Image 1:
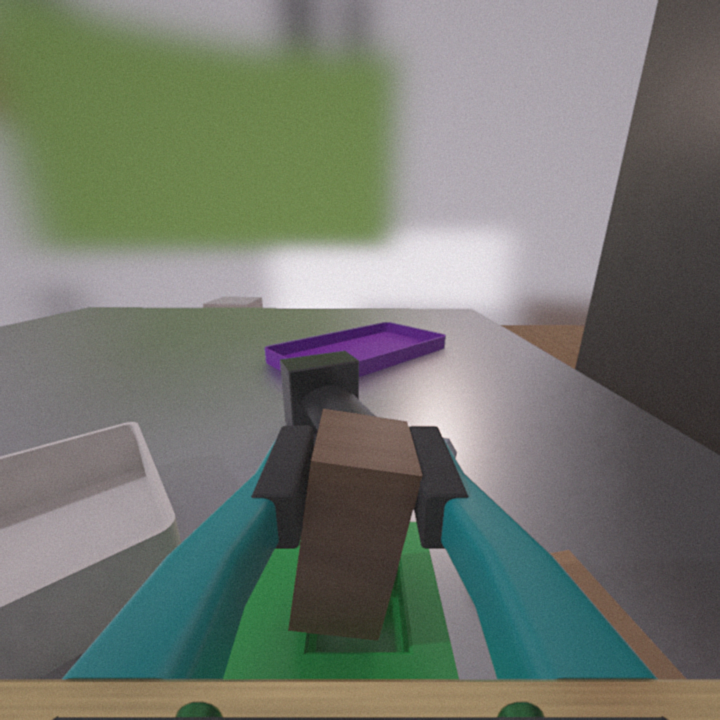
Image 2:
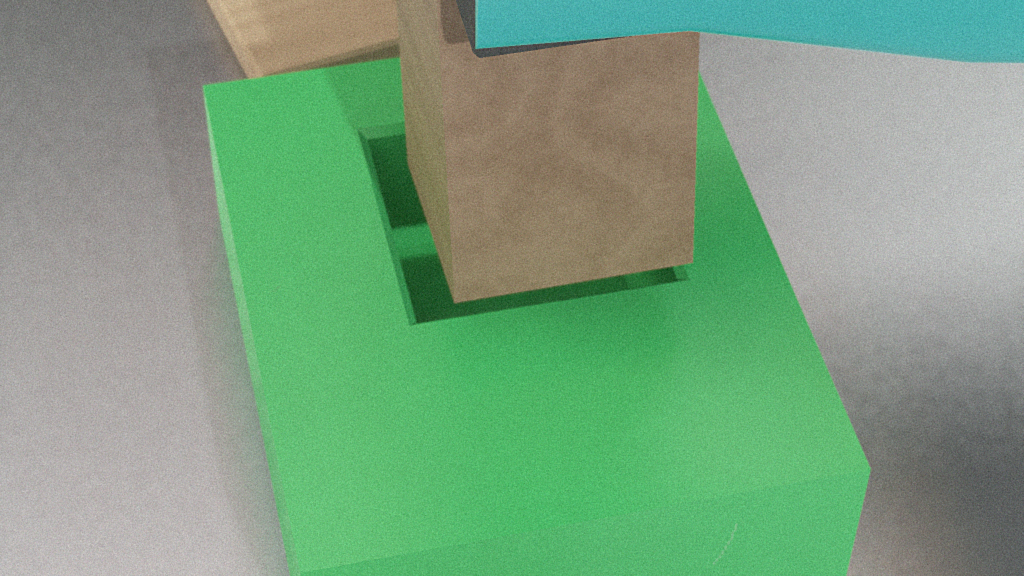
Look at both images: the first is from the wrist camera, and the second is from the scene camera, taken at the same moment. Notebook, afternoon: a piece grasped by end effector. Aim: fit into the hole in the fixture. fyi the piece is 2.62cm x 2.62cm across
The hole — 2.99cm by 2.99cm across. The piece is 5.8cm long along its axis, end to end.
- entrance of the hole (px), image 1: (358, 598)
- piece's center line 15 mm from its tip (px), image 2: (542, 99)
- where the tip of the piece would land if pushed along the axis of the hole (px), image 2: (544, 244)

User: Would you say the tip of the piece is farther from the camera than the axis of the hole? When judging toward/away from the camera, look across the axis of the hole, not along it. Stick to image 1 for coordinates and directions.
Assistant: no

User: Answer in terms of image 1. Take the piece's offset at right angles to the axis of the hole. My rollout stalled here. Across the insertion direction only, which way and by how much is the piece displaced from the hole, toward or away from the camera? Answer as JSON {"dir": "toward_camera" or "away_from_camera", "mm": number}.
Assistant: {"dir": "toward_camera", "mm": 1}
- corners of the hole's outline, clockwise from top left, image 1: (319, 558), (398, 558), (410, 650), (307, 650)
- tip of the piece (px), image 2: (545, 211)
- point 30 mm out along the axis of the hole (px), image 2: (522, 1)
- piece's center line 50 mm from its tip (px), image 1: (361, 462)
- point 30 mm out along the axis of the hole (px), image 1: (358, 528)
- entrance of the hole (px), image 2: (518, 201)
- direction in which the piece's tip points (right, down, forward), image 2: [0.03, 0.78, 0.63]

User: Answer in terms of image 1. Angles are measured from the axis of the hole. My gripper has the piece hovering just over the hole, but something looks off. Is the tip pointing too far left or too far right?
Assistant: Too far left.
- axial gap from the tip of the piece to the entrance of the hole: 5 mm
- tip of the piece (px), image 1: (336, 591)
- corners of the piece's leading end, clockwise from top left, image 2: (407, 163), (627, 128), (692, 262), (454, 302)

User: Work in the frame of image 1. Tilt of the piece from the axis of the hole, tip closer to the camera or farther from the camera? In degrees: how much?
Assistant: 0.0°
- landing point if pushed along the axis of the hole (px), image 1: (336, 602)

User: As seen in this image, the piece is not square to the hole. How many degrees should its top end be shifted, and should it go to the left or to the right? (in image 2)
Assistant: 2.8 degrees, to the right

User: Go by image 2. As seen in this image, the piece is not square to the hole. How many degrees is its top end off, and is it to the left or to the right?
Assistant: 2.8 degrees, to the left
